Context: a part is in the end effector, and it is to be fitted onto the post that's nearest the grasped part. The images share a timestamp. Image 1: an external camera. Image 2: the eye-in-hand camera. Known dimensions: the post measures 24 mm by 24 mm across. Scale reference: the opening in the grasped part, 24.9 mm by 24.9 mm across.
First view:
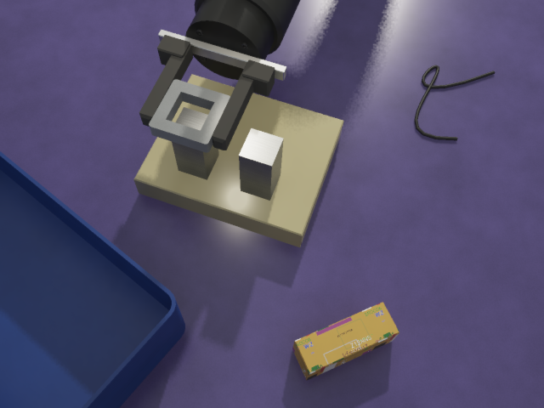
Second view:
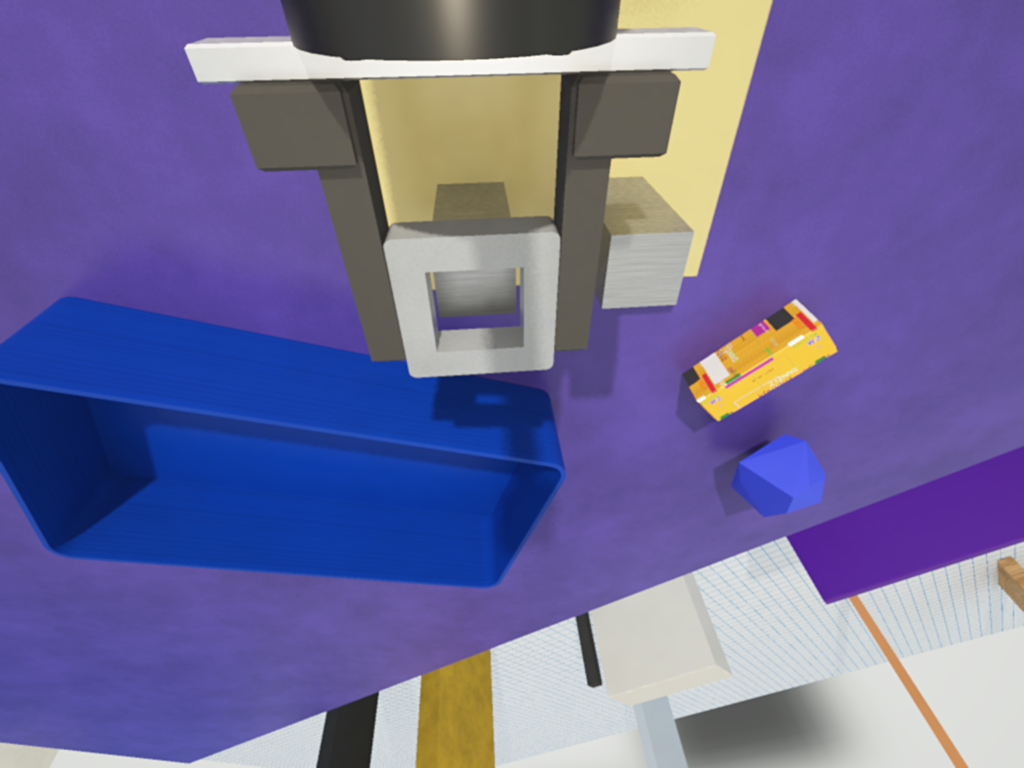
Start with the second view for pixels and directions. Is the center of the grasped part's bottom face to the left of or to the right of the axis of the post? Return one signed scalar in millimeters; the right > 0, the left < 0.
0.3
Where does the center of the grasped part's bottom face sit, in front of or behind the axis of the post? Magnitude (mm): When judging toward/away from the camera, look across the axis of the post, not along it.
0.3 mm behind
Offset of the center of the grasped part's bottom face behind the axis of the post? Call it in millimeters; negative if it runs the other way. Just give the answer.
0.3
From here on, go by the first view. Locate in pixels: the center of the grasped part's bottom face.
[191, 120]
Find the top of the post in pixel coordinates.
[192, 124]
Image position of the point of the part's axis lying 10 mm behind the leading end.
[190, 111]
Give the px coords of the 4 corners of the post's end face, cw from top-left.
[183, 107], [215, 116], [201, 143], [169, 133]
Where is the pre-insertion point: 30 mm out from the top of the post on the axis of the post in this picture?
[188, 98]
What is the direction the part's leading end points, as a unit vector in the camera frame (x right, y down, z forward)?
[-0.05, 0.47, 0.88]
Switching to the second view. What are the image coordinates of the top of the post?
[475, 280]
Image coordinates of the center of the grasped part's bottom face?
[476, 292]
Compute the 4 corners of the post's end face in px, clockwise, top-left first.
[429, 243], [515, 239], [516, 313], [439, 317]
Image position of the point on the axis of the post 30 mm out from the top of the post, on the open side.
[477, 339]
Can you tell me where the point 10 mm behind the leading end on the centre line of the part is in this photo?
[477, 310]
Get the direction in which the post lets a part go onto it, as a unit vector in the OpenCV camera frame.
[-0.08, -0.65, 0.75]
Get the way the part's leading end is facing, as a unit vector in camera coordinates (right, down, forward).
[-0.08, -0.65, 0.75]
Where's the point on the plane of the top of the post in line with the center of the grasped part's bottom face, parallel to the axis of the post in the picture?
[476, 281]
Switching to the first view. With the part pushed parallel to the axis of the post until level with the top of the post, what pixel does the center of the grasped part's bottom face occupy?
[192, 125]
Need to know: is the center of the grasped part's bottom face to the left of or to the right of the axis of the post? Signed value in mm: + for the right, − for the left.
0.1
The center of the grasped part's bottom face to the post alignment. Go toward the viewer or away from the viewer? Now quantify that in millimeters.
0.4 mm away
